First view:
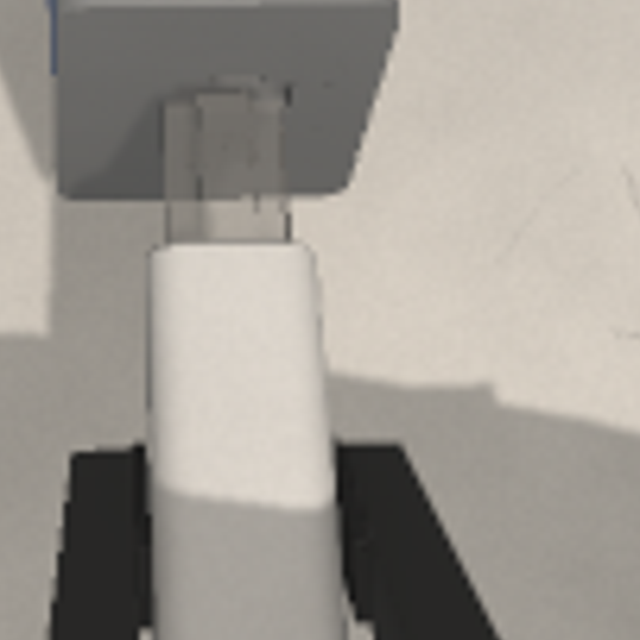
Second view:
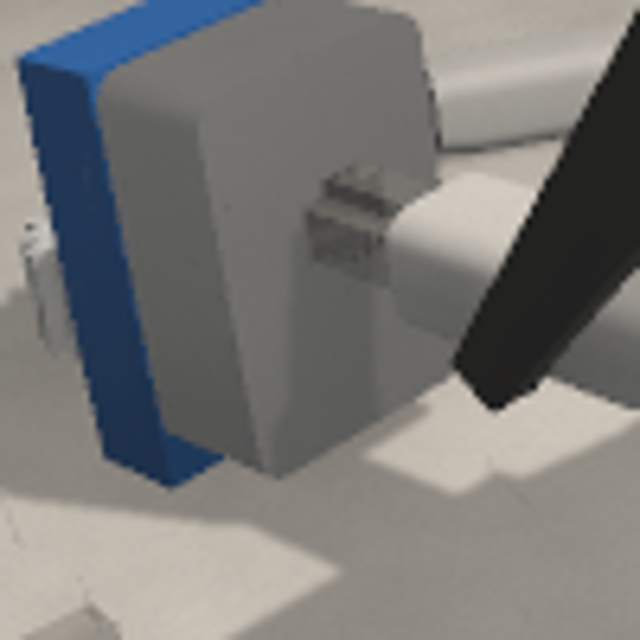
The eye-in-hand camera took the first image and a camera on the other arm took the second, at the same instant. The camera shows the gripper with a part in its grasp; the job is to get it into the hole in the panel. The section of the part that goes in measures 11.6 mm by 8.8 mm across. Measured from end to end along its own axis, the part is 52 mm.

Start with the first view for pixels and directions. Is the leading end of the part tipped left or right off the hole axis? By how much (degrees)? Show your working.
Leading end at (220, 113)
30 mm back along its center line: (237, 432)
If it were straight, that would be at (243, 430)
The difference has a component of 5.5 px left
At about 11.27 px/mm, that's 5.5 / 11.27 = 0.5 mm
Its rear end leans asin(0.5 / 30) = 1° that way, so its leading end points right
=> Right, 1°
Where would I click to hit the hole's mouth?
(232, 99)
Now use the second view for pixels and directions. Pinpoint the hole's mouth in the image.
(346, 217)
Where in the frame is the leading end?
(348, 214)
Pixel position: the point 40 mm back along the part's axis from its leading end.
(614, 307)
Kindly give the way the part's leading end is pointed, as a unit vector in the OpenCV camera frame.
[-0.77, -0.36, 0.52]
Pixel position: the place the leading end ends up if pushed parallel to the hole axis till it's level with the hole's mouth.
(336, 211)
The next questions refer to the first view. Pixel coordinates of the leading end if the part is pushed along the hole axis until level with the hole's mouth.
(219, 94)
